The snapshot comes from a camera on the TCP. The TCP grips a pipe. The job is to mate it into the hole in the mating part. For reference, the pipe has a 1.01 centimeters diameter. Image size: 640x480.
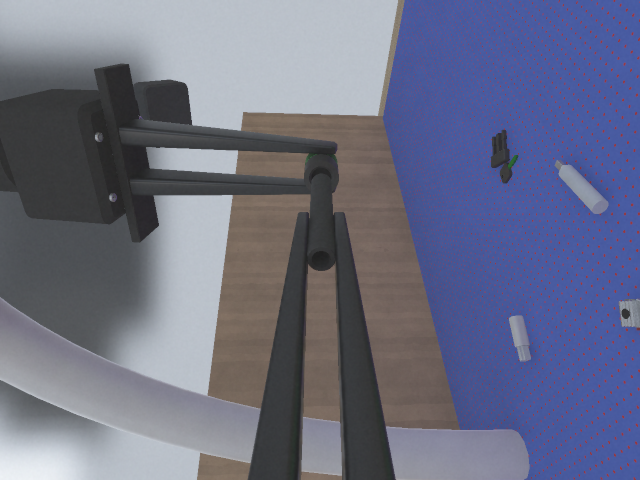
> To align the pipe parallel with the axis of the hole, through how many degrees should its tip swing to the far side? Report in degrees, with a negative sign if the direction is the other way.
0
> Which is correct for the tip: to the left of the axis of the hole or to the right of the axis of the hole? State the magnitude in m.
0.000 m
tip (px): (321, 183)
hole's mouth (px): (321, 178)
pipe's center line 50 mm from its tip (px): (321, 227)
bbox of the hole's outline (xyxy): [311, 168, 331, 187]
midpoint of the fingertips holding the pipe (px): (321, 220)
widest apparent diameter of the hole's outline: 20 px
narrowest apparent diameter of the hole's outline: 19 px
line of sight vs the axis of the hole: 20 degrees
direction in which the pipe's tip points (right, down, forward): [0.00, -0.46, 0.89]
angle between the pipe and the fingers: 11 degrees
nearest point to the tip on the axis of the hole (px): (321, 183)
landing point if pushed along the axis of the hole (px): (321, 178)
